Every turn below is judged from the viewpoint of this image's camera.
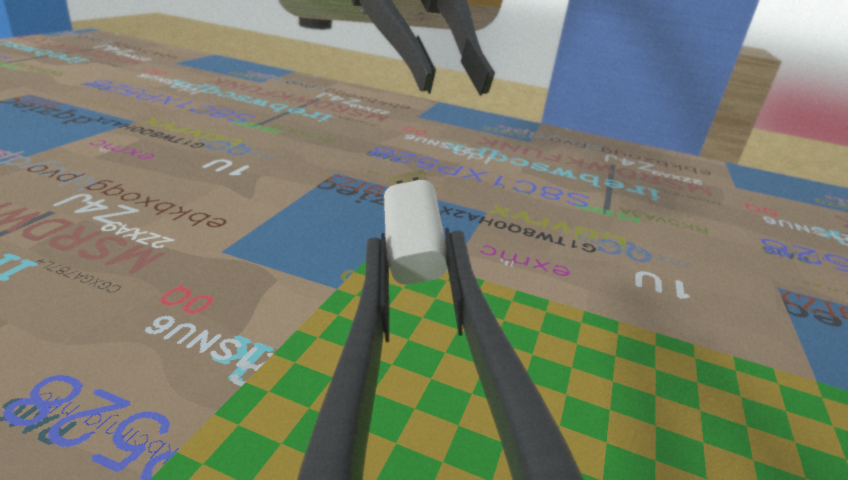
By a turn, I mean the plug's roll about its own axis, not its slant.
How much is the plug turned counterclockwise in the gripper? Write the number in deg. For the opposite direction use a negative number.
7
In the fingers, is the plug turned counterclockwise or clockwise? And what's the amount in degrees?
Counterclockwise, 7°
